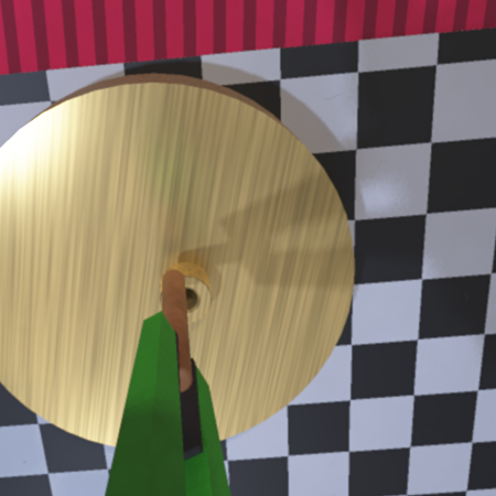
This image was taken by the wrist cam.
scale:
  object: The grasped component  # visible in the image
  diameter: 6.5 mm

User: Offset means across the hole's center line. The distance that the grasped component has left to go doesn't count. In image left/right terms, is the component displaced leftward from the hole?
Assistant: Yes

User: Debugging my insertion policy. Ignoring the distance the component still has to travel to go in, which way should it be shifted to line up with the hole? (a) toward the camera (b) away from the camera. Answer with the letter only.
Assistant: b
